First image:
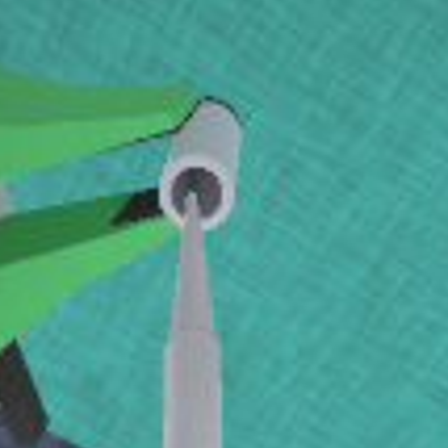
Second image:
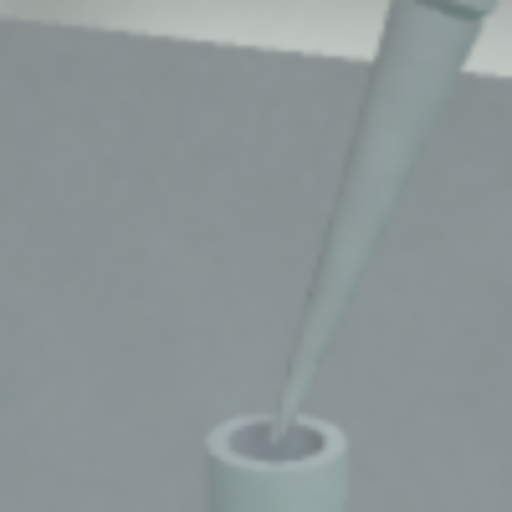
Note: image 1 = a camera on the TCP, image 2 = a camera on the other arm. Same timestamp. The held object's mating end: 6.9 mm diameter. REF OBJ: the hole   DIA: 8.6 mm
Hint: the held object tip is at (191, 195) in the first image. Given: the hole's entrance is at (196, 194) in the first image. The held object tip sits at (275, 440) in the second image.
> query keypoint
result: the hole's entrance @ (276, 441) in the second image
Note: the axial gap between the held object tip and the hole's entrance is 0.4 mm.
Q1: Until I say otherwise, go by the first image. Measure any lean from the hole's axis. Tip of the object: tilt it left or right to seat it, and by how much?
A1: Right by 8°
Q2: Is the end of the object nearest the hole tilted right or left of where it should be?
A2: left
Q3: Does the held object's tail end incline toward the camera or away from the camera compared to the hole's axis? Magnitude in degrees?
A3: 17° away
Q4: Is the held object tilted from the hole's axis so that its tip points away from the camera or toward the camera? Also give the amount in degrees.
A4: 17° toward
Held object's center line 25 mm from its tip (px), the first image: (192, 296)
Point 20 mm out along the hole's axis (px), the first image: (188, 233)
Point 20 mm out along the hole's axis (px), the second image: (278, 203)
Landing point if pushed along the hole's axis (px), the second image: (275, 444)
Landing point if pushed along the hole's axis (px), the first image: (192, 194)
